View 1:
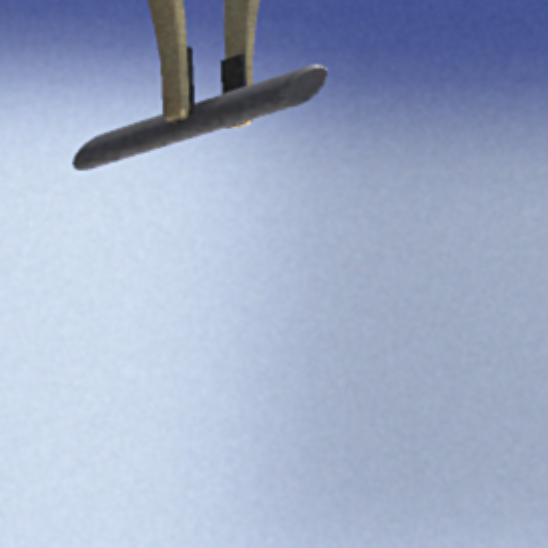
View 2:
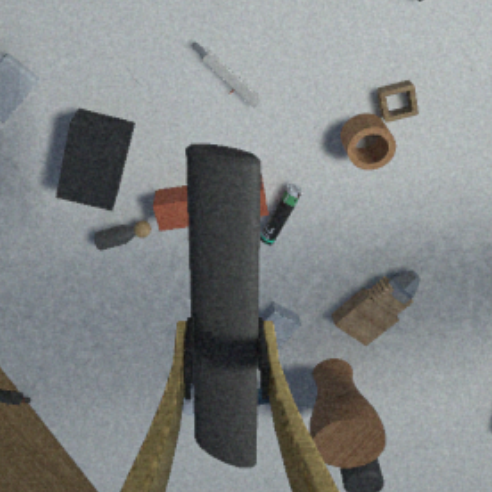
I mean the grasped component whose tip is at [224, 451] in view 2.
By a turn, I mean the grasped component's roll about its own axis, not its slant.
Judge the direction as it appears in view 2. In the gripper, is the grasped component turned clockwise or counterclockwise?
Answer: Clockwise
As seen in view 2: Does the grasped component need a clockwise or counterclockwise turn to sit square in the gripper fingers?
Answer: Counterclockwise
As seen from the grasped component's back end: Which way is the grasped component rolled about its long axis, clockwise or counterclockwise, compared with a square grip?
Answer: Clockwise
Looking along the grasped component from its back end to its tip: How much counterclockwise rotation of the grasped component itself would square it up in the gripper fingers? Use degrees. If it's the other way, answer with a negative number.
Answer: 30.8
